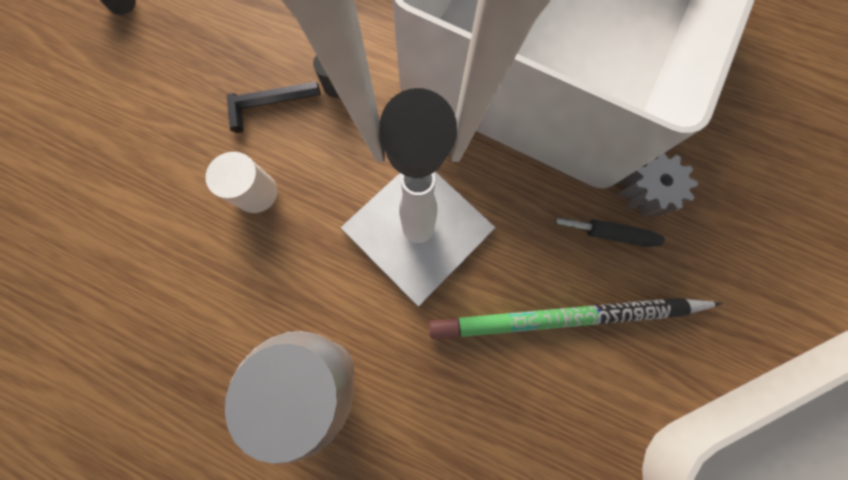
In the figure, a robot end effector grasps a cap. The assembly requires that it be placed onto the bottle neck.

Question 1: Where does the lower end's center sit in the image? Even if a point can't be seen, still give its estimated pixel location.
[416, 146]
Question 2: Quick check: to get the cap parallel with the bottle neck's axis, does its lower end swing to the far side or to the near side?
Near side
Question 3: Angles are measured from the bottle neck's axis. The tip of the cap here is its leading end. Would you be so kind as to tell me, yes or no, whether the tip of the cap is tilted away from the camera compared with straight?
Yes
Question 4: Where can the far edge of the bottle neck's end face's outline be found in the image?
[417, 162]
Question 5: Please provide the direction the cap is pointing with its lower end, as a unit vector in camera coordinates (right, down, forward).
[-0.05, -0.07, 1.00]
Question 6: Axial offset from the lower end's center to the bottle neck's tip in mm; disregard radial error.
18.3 mm
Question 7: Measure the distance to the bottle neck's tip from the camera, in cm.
10.3 cm
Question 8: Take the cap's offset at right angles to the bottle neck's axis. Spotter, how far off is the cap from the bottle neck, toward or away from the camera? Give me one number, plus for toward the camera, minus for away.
-1.2 mm
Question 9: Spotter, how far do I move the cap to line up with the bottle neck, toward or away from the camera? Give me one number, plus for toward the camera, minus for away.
+1.2 mm
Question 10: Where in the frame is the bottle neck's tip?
[418, 179]
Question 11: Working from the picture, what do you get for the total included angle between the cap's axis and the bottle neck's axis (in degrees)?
16°
